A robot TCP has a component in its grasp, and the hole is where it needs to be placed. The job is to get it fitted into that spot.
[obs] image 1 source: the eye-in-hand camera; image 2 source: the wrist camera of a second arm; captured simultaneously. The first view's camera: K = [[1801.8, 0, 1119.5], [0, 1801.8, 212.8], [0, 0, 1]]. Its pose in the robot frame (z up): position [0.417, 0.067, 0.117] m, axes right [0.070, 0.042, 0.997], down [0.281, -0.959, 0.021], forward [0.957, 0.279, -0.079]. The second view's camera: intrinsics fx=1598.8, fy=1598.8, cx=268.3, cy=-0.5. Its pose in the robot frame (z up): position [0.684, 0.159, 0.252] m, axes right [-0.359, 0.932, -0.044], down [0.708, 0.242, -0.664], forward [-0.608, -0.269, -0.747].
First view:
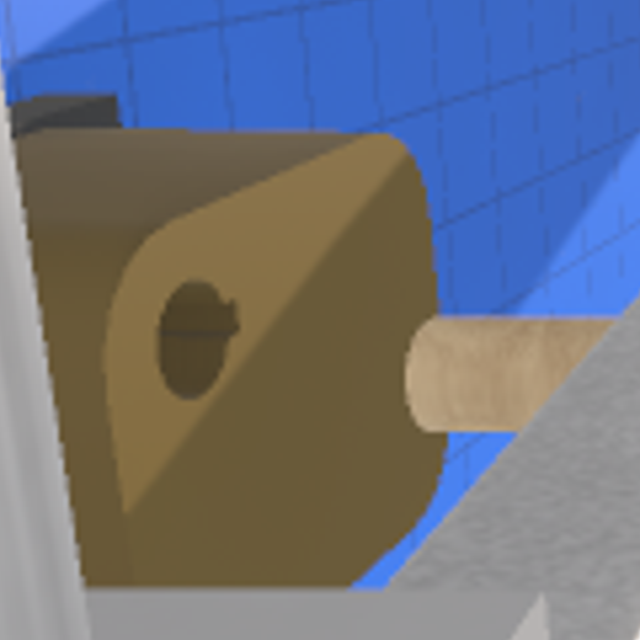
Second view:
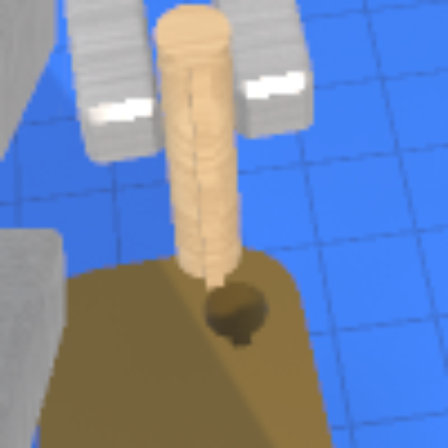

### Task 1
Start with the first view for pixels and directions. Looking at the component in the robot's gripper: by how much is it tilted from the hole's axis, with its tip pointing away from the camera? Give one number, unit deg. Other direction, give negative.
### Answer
2

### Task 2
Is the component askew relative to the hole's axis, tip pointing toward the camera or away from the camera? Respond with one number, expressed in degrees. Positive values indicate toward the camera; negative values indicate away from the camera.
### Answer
-2
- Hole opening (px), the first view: (193, 339)
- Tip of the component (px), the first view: (434, 374)
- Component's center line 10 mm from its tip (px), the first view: (544, 375)
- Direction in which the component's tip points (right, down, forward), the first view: [-0.99, 0.00, 0.11]
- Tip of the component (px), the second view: (208, 251)
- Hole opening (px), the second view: (235, 310)
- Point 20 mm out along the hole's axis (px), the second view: (228, 242)
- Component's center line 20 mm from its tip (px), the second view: (202, 171)
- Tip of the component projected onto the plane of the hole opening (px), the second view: (218, 321)
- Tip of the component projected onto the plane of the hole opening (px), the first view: (208, 368)

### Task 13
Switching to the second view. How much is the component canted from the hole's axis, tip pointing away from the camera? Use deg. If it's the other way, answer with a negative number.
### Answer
-2

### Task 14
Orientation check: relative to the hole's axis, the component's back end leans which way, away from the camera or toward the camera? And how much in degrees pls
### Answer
2° away

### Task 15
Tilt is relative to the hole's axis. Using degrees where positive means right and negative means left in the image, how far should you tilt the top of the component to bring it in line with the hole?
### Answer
-2°

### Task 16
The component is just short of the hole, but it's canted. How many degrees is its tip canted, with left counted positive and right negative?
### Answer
+2°
